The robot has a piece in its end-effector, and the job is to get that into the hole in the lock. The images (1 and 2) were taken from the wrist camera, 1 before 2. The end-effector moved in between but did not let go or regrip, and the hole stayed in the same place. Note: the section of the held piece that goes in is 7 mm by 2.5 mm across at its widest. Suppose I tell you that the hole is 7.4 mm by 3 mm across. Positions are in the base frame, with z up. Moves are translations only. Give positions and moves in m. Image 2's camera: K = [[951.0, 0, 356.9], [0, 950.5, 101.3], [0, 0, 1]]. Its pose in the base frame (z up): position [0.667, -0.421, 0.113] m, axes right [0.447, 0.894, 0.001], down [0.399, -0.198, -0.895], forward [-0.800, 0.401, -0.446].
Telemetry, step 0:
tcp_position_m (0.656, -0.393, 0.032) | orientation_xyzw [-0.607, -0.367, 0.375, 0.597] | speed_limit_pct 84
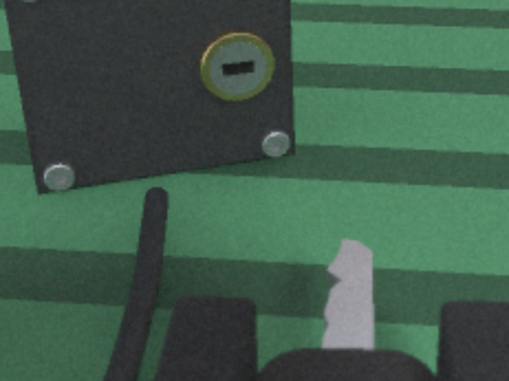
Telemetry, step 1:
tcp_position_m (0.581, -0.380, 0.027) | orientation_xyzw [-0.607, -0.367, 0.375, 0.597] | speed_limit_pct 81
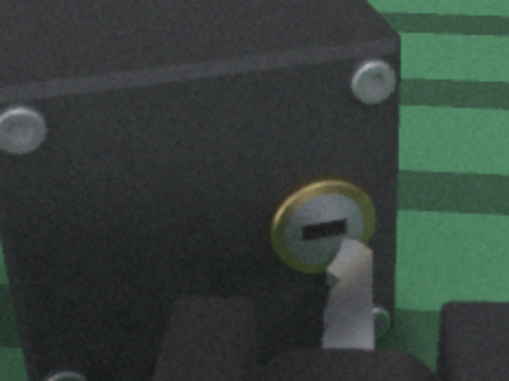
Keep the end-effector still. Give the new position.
(0.581, -0.380, 0.027)
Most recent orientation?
[-0.607, -0.367, 0.375, 0.597]
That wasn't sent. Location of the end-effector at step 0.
(0.656, -0.393, 0.032)
